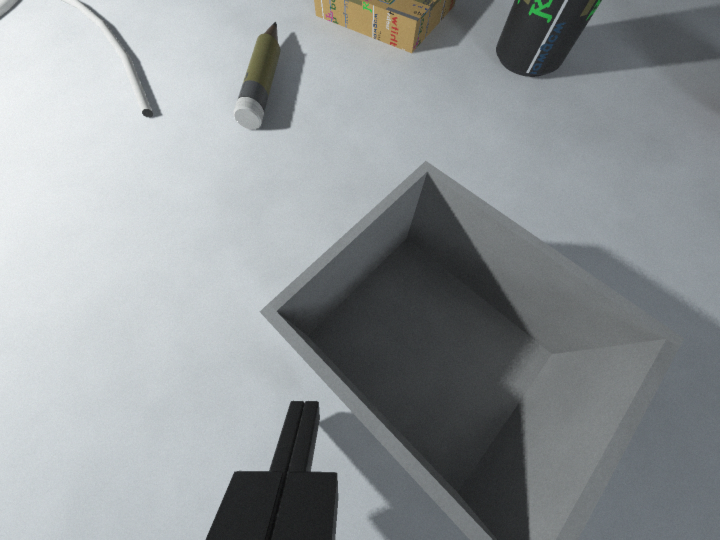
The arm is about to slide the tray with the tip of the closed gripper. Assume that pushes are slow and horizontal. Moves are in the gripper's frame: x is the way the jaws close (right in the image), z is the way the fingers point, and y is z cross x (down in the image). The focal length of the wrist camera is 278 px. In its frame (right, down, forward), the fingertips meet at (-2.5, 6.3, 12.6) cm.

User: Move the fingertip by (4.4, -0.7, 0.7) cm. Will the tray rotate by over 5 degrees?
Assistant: Yes.
